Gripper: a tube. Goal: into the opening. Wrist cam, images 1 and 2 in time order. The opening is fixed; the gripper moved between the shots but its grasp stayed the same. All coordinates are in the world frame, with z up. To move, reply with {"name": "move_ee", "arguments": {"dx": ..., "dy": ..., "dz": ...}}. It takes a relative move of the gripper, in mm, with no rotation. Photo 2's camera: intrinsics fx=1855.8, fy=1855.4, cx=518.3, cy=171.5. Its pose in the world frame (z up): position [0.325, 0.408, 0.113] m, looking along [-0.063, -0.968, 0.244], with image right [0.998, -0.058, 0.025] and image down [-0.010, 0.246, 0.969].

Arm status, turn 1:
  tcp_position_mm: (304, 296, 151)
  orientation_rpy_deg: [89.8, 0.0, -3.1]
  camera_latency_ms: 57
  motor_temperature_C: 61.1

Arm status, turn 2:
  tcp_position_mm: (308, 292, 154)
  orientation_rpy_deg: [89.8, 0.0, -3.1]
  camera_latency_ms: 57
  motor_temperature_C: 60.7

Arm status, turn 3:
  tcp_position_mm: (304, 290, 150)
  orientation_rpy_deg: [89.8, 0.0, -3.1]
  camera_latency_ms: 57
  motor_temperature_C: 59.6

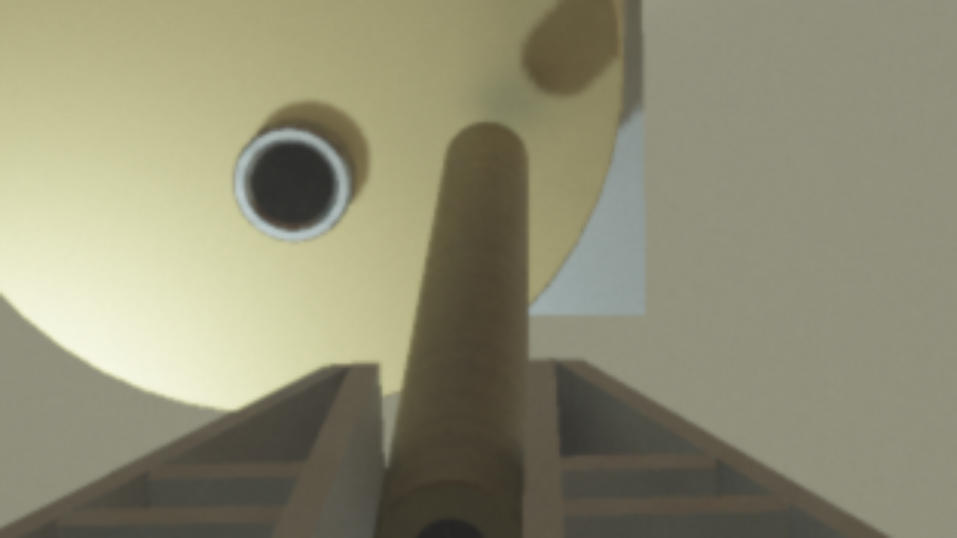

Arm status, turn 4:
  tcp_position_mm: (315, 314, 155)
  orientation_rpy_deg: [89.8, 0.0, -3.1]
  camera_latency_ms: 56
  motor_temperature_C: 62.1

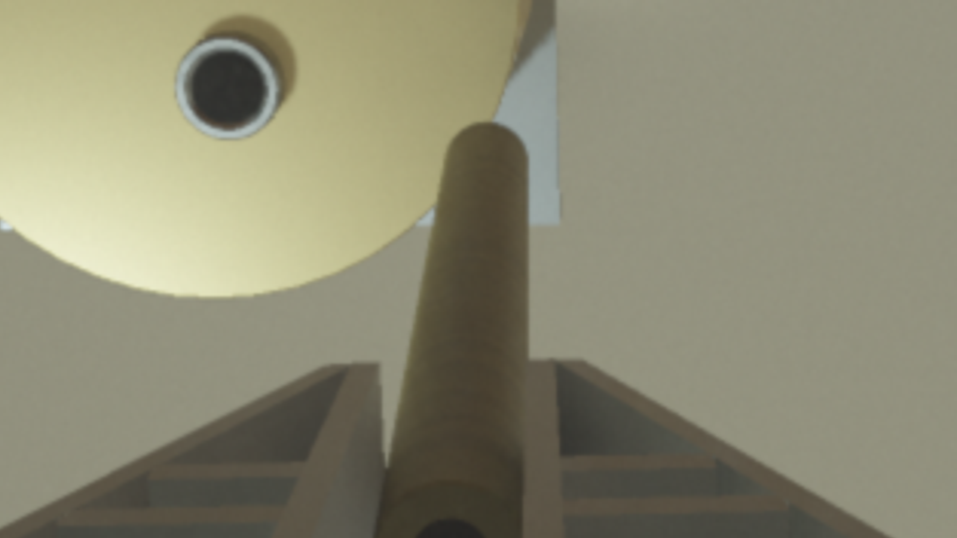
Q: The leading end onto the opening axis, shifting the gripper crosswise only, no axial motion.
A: {"name": "move_ee", "arguments": {"dx": -32, "dy": 0, "dz": 0}}
